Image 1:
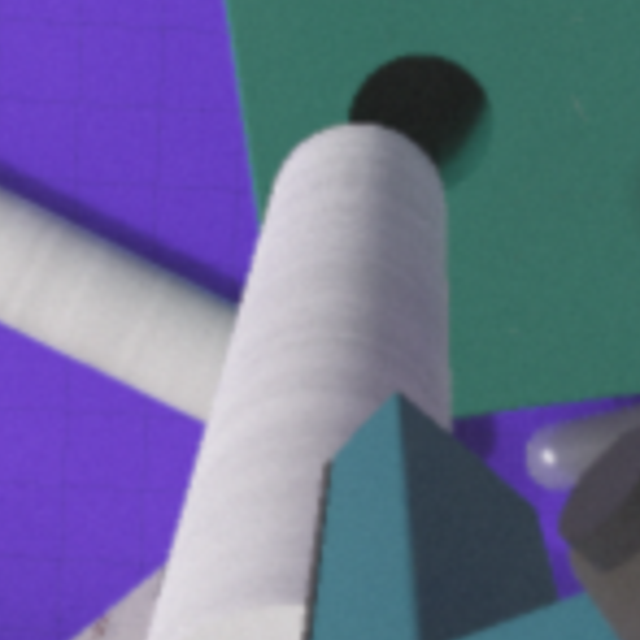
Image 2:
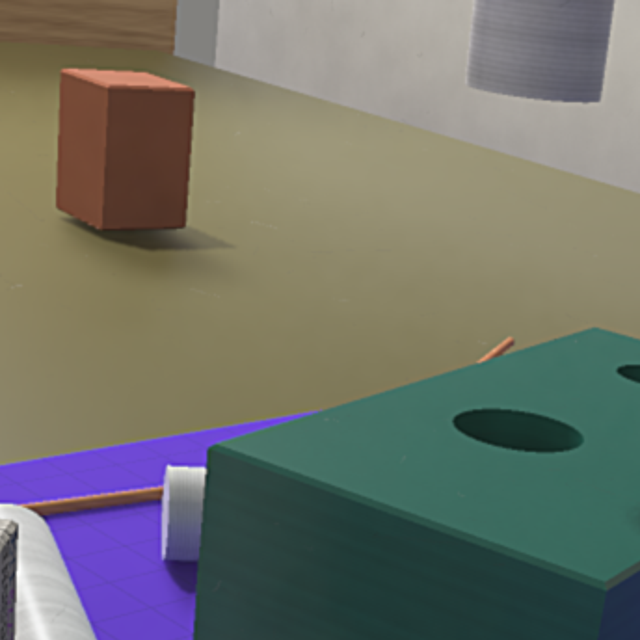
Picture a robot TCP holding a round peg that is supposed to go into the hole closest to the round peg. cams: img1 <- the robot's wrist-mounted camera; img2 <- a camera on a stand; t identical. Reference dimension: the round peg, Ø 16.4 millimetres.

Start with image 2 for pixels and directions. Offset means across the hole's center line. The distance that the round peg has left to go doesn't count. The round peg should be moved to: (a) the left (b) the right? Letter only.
b

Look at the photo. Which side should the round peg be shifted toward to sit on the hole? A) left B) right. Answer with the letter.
B

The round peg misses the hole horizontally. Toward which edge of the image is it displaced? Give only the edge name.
left

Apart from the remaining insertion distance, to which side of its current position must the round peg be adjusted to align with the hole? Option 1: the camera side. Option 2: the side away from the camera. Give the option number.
1

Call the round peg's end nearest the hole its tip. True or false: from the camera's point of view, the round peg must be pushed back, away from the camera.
False
